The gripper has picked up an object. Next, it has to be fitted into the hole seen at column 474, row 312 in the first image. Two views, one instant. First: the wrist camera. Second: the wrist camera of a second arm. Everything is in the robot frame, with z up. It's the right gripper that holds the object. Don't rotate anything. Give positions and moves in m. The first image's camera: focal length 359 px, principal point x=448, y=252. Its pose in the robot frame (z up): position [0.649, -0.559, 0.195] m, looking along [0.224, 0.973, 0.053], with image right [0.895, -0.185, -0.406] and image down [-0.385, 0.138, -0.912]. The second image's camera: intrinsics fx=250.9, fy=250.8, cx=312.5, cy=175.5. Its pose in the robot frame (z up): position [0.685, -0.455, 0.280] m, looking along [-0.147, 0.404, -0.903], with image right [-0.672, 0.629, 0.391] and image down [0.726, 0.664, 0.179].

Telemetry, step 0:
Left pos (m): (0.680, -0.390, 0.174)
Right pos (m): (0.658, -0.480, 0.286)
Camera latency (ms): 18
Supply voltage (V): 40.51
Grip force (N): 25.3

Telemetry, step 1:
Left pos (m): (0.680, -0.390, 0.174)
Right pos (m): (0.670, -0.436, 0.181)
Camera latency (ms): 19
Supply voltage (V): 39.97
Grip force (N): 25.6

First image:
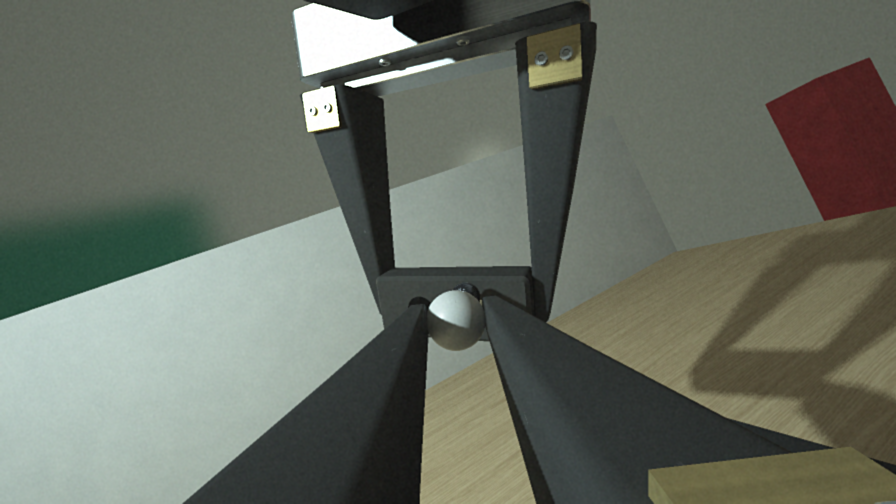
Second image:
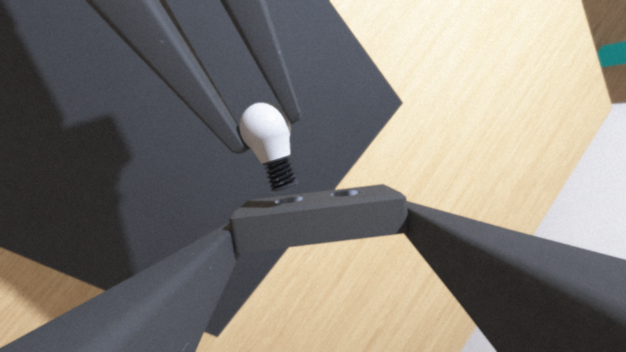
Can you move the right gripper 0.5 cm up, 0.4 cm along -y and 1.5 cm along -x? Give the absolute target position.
(0.655, -0.440, 0.186)
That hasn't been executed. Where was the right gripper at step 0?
(0.658, -0.480, 0.286)
